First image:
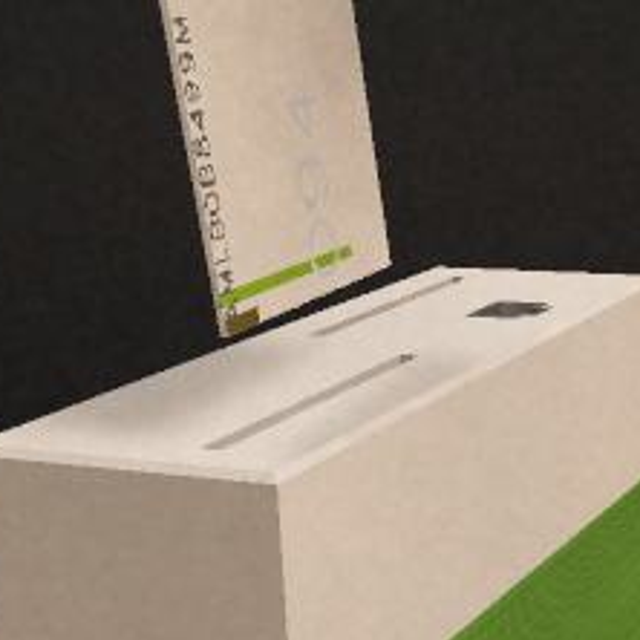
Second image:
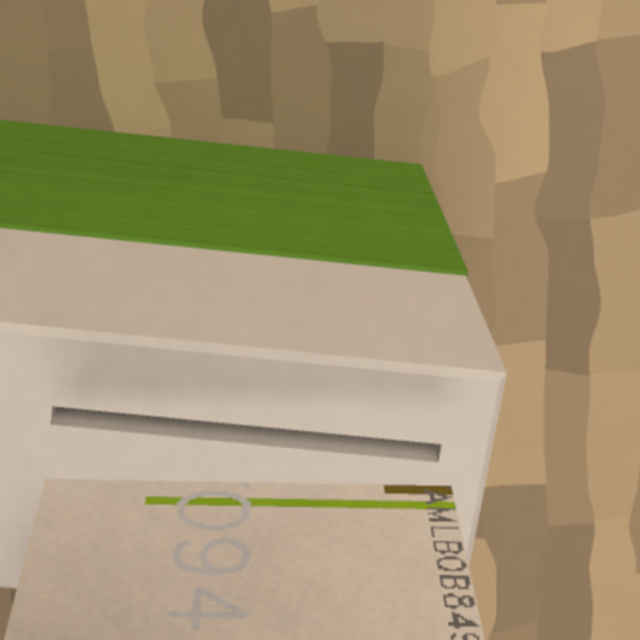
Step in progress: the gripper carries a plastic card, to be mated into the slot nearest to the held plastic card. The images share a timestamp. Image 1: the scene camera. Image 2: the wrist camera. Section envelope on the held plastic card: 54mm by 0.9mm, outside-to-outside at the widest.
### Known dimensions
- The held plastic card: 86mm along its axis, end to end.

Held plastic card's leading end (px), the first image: (314, 298)
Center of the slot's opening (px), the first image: (320, 397)
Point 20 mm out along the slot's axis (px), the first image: (311, 242)
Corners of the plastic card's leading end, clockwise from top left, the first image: (226, 336), (381, 267), (387, 267), (233, 335)
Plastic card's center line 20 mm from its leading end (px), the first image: (288, 137)
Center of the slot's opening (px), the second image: (246, 434)
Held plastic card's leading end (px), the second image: (248, 483)
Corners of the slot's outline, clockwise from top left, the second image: (51, 406), (441, 444), (438, 462), (50, 424)
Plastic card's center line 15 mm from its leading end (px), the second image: (246, 564)
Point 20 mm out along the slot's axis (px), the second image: (245, 515)
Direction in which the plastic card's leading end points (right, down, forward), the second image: [0.01, -0.42, 0.91]
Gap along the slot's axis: 13.0 mm
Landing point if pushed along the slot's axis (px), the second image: (248, 433)
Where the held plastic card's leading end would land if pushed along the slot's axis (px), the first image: (320, 397)
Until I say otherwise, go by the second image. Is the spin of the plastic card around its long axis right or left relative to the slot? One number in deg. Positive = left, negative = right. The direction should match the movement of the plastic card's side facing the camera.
+5
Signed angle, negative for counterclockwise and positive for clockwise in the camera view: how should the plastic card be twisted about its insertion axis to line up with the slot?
5°
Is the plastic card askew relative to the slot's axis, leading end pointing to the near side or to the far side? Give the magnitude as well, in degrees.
Near side, 7 deg
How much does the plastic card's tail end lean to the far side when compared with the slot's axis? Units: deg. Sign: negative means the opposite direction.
+7
